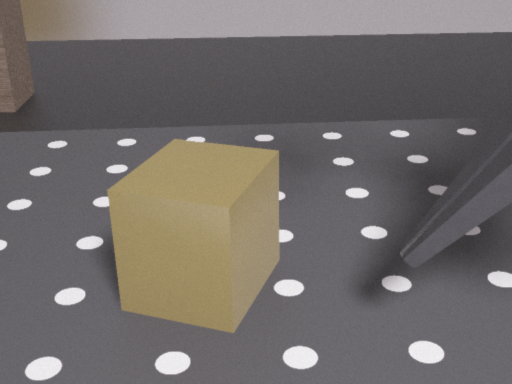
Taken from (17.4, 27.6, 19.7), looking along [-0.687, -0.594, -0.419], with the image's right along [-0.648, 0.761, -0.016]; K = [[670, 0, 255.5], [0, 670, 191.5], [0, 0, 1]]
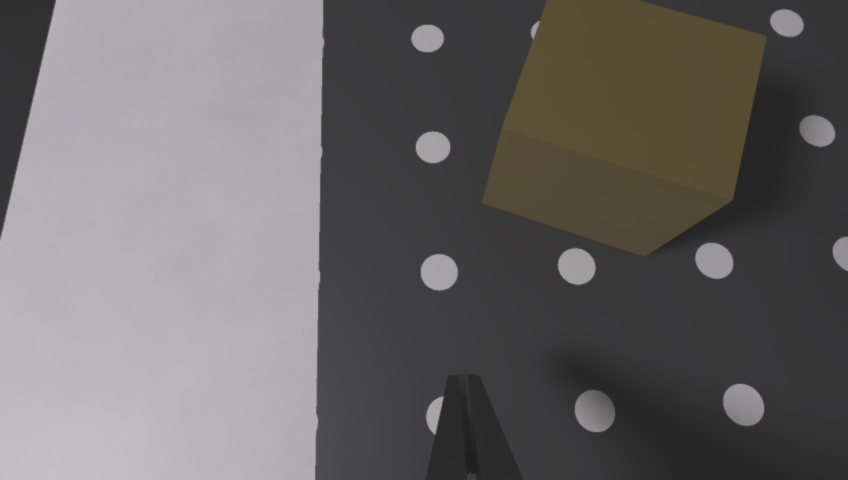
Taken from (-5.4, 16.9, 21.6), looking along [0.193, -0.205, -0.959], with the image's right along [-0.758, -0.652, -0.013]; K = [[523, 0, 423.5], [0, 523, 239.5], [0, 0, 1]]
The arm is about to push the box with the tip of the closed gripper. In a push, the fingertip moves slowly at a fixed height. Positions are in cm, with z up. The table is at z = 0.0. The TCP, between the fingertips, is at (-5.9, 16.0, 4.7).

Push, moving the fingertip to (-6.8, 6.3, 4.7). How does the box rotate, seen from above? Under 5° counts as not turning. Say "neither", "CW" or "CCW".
CCW

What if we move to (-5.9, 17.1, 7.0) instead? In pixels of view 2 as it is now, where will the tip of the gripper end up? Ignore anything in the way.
(440, 411)

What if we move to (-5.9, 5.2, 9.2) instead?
(726, 65)

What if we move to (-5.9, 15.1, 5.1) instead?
(482, 359)
